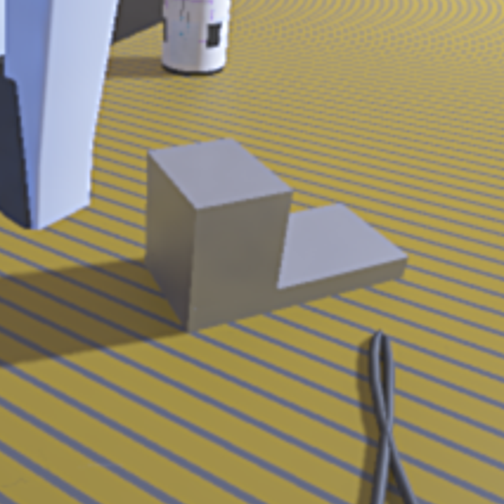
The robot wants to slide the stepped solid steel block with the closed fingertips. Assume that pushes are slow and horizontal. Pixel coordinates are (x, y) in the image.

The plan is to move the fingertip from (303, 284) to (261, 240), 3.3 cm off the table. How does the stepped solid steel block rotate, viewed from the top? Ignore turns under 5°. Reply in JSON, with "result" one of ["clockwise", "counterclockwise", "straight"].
{"result": "straight"}
